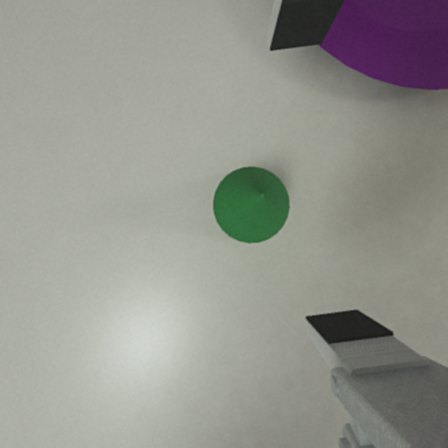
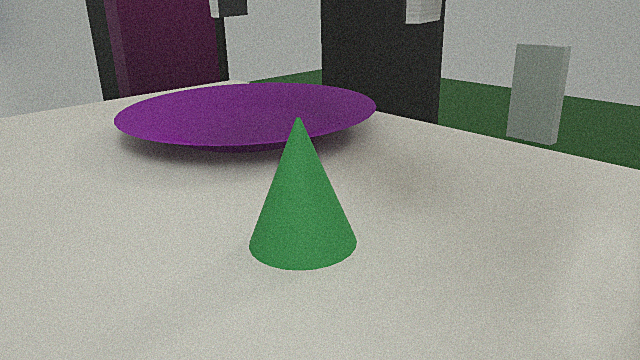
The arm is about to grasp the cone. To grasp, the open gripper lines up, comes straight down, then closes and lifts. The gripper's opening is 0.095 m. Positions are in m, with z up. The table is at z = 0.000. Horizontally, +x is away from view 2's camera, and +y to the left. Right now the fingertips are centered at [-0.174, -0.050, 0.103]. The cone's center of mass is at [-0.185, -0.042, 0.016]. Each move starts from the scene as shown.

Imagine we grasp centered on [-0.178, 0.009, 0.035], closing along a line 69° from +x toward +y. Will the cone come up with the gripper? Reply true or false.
false

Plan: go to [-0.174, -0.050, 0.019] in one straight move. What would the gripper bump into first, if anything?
Nothing

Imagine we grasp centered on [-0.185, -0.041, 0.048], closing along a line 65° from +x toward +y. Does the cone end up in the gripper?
Yes

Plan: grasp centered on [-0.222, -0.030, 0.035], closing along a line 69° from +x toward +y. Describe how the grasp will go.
The fingers miss it, and close on air.

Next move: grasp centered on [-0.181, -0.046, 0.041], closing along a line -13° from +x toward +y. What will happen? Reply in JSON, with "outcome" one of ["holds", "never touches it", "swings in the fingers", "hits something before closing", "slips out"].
{"outcome": "holds"}

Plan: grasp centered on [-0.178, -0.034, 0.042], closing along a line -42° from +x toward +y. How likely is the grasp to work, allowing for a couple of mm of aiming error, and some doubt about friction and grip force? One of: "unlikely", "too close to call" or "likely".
too close to call
